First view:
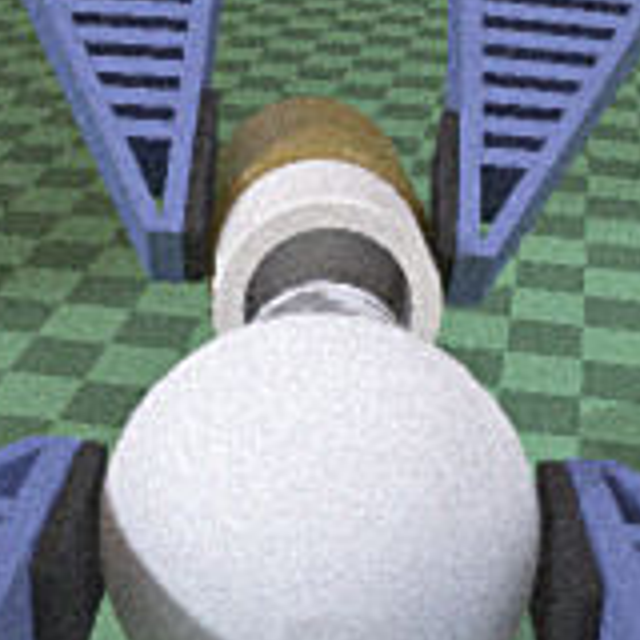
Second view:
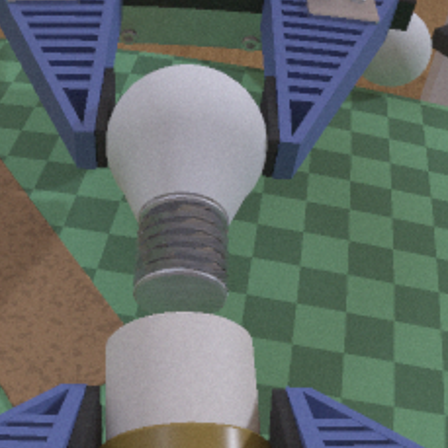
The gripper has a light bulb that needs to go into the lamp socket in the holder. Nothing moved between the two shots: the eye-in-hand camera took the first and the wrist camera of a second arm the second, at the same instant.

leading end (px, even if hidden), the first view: (326, 360)
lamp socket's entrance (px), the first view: (328, 309)
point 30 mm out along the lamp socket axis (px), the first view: (347, 421)
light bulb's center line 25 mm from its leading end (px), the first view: (322, 467)
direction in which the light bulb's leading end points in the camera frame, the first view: [-0.01, -0.35, 0.94]
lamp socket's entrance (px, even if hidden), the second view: (179, 346)
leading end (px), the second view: (180, 298)
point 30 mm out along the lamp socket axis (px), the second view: (173, 202)
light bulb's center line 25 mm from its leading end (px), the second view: (184, 188)
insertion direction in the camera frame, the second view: [0.05, 0.89, -0.45]
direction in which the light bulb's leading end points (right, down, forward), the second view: [-0.01, 0.89, -0.46]
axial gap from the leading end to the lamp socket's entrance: 10.2 mm
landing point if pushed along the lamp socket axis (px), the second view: (182, 351)
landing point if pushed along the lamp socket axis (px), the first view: (321, 326)
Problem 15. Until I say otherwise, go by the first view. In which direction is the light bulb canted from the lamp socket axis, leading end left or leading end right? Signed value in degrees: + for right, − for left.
3.8
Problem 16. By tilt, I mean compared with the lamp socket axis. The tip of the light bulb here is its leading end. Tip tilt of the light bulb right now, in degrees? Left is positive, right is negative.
-3.8°
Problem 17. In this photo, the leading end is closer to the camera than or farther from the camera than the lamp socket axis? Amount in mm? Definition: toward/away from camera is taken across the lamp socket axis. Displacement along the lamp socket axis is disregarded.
1.7 mm farther
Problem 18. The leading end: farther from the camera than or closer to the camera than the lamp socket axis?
farther
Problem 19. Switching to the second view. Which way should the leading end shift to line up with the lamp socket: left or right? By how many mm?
0.5 mm left
